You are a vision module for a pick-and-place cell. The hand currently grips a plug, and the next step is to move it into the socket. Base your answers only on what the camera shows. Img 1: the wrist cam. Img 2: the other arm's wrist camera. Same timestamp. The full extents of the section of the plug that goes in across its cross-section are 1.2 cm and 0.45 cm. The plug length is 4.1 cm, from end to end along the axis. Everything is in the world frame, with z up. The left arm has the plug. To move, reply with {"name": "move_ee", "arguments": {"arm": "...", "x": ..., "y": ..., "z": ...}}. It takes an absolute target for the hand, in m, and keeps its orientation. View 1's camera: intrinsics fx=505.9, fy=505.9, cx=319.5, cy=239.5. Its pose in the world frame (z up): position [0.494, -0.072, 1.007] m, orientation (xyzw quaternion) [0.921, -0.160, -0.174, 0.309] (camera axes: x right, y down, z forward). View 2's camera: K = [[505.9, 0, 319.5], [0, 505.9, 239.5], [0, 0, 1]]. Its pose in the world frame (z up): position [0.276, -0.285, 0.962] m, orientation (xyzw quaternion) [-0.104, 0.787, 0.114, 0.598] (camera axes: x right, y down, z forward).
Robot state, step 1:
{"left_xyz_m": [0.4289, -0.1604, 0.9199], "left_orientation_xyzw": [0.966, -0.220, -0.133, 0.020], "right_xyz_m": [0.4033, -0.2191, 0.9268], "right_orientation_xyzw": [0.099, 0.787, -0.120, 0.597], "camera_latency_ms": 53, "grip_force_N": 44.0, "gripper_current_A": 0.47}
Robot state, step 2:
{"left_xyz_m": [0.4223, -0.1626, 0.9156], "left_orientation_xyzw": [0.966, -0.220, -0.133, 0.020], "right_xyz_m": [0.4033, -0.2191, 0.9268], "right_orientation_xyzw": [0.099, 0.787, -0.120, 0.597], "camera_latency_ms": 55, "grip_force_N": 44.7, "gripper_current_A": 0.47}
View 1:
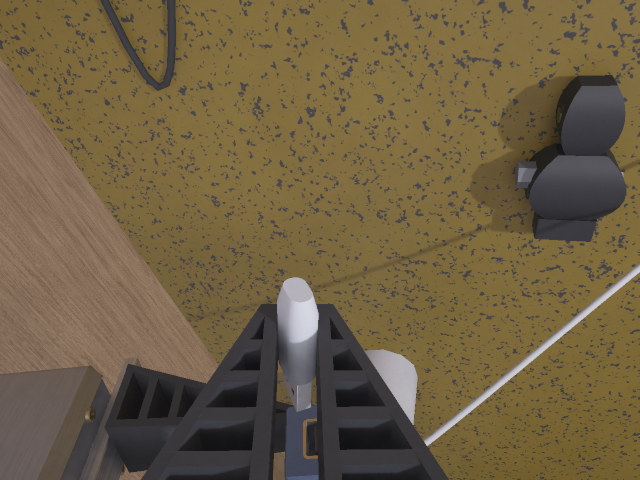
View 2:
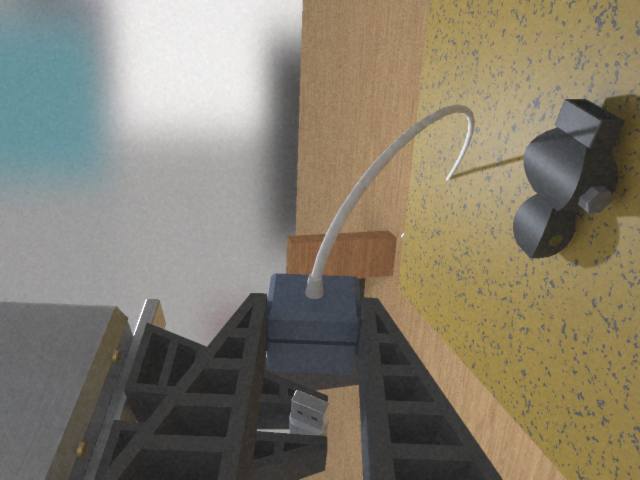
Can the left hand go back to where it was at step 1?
{"name": "move_ee", "arguments": {"arm": "left", "x": 0.4289, "y": -0.1604, "z": 0.9199}}
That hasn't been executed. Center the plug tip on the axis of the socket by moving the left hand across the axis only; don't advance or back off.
{"name": "move_ee", "arguments": {"arm": "left", "x": 0.4254, "y": -0.1637, "z": 0.9147}}
